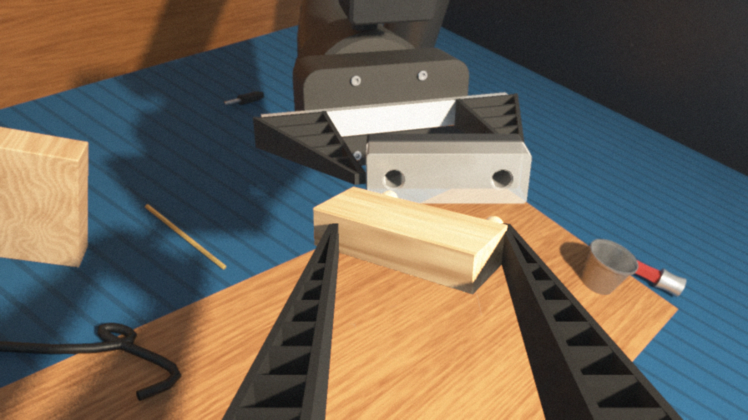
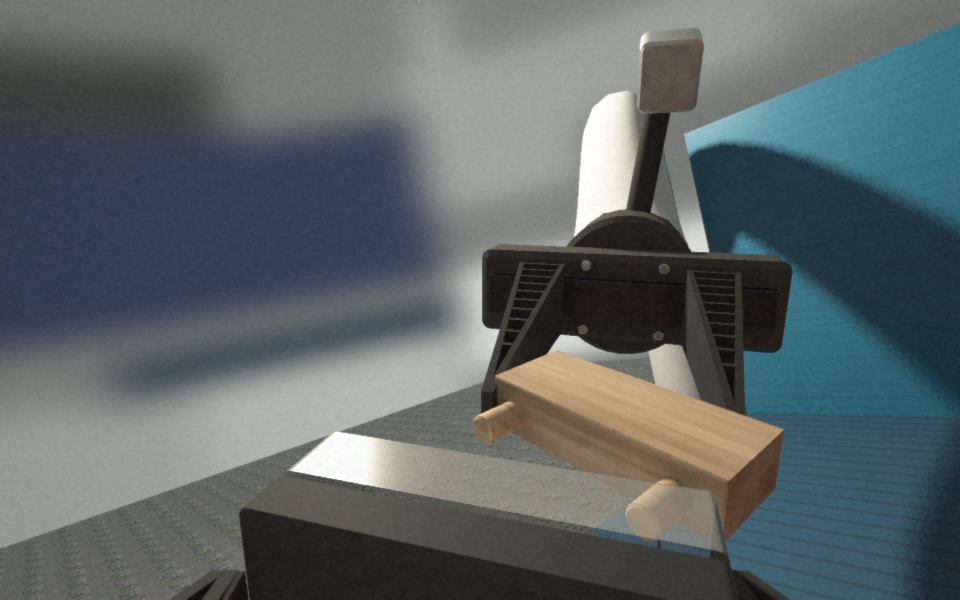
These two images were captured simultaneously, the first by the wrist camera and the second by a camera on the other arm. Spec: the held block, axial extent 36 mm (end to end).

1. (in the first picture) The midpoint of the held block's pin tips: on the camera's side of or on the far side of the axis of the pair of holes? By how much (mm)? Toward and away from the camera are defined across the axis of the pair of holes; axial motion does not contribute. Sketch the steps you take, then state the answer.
The first picture: leading end at (440, 211), pair of holes at (447, 179)
The second picture: leading end at (548, 470), pair of holes at (502, 514)
Let g be the gap along the axis, d the offset away from the first picture's camera, and s the offset to the right in the first picture
s ≈ -5.0 mm
In the first picture it looks 10.3 mm out along the axis: 0.42 g + 0.91 d + 0.02 s = 10.3
In the second picture it looks 11.3 mm out along the axis: 0.62 g - 0.78 d - 0.06 s = 11.3
Solving: g = 20.3 mm, d = 2.0 mm
Final answer: far side, 2.0 mm
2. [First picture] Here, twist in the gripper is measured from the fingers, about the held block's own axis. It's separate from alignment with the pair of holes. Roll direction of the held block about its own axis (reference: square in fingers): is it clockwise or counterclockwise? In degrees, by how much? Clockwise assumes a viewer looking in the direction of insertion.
clockwise, 1°
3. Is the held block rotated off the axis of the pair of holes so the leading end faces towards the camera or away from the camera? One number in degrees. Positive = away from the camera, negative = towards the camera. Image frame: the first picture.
+13
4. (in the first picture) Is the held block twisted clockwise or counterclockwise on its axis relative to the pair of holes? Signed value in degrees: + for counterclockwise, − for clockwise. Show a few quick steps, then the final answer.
Across its leading end, its midline runs from (440, 219) to (441, 202)
Matched to the pair of holes, that would run from (440, 219) to (441, 202)
So it's rolled about 0°
Final answer: 0
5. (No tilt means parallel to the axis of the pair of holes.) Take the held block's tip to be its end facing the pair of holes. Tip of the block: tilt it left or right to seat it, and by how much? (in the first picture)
Left by 30°
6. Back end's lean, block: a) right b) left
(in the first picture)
b
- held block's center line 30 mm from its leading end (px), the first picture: (398, 241)
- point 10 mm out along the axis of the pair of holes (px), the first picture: (450, 190)
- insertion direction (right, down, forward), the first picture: [0.00, -0.45, 0.89]
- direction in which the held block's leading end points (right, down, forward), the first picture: [0.53, -0.33, 0.78]
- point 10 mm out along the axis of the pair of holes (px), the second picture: (516, 481)
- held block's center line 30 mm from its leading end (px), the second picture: (635, 417)
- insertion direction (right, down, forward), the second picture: [-0.29, 0.23, -0.93]
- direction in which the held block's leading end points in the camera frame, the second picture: [-0.76, 0.21, -0.62]
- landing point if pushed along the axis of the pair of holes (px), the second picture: (528, 537)
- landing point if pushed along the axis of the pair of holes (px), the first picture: (436, 187)
